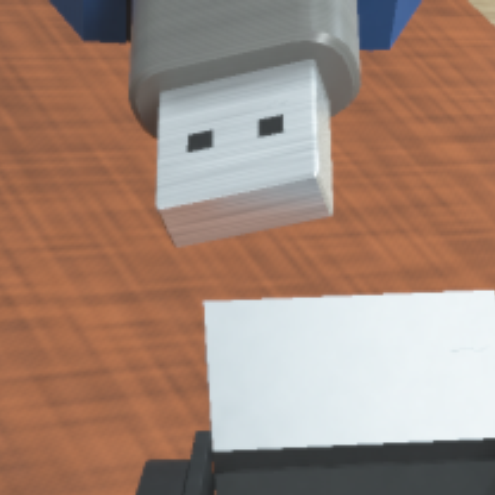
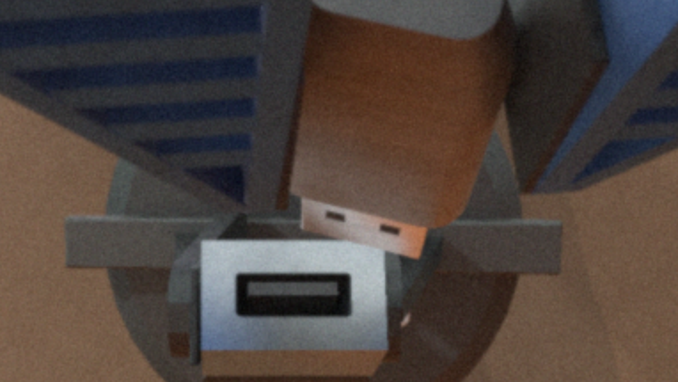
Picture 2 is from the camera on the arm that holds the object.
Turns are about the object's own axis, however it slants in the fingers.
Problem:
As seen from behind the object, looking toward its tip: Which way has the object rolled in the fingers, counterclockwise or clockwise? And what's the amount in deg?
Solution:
21 degrees clockwise
